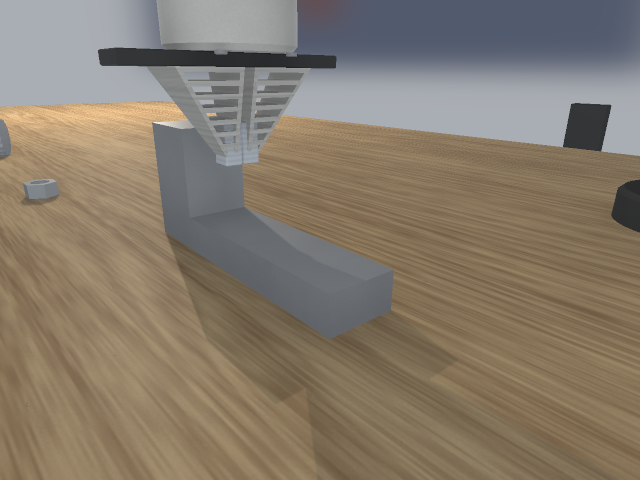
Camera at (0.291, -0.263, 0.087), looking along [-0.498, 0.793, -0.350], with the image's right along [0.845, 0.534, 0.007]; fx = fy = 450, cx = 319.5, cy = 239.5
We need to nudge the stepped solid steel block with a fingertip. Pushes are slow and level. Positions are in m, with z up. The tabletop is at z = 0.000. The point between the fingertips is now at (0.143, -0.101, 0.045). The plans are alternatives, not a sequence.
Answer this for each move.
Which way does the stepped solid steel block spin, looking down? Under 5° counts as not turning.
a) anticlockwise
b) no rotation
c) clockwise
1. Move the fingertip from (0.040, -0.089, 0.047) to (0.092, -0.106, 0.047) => b
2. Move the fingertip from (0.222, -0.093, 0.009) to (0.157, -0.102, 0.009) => c
